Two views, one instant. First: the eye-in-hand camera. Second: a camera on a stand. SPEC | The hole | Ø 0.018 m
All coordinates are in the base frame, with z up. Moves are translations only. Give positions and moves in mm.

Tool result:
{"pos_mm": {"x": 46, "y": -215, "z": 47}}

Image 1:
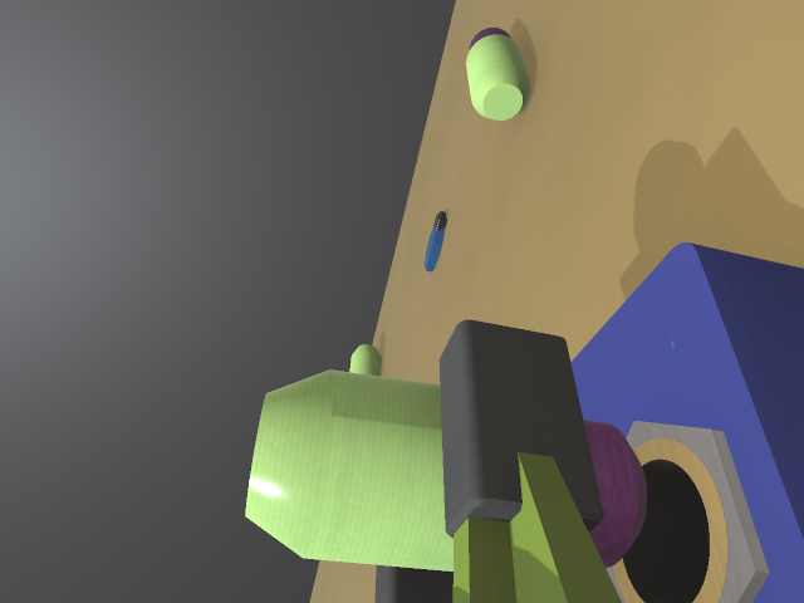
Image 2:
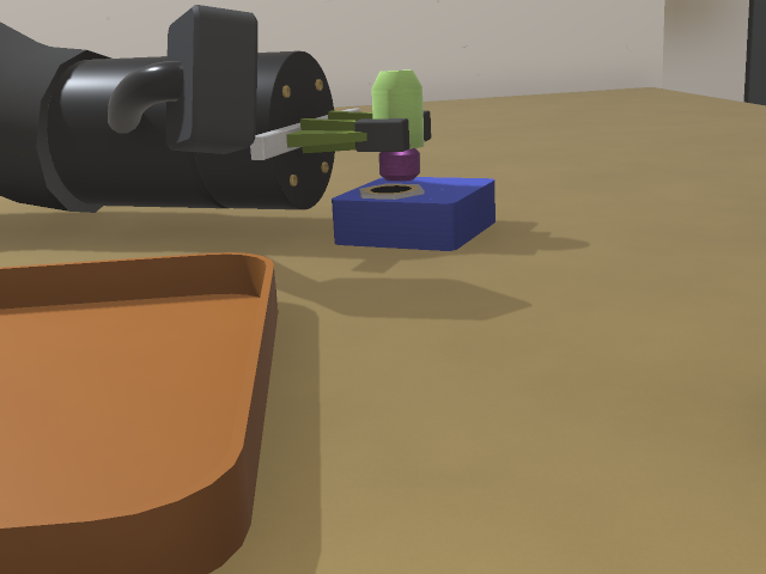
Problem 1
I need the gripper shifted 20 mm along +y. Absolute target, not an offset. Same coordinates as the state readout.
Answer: {"x": 46, "y": -195, "z": 47}
